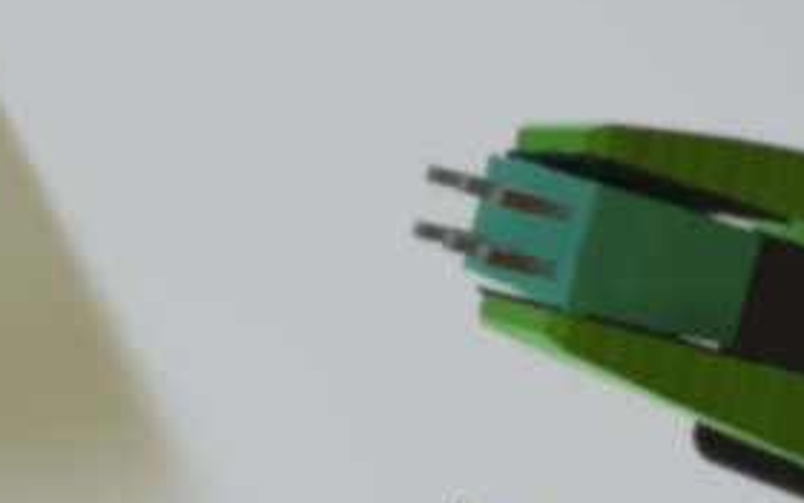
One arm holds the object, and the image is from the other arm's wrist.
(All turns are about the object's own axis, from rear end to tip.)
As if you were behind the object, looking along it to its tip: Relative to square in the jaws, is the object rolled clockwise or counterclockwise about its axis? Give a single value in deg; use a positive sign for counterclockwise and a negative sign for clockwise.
+6
